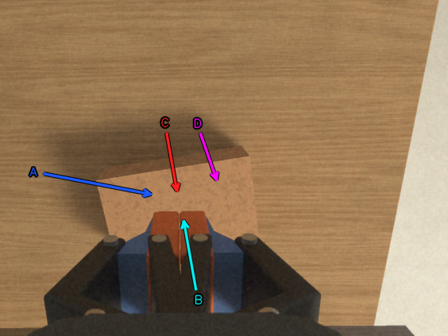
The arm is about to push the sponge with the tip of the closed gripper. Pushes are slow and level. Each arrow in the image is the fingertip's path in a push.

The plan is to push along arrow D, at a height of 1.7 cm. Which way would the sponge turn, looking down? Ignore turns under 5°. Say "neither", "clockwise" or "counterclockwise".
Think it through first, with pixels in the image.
The push goes from (200, 134) to (216, 179).
In the image, it goes mostly down.
The center of mass is at (179, 205).
The push's line passes right of the center of mass.
Pushing down, right of the center of mass, turns it clockwise.
Answer: clockwise
